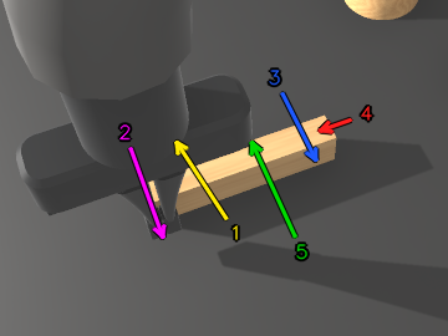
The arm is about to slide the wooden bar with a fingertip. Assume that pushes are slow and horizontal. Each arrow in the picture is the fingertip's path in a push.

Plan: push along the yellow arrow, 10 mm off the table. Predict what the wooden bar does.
It slides, and turns clockwise by about 40° (seen from above).
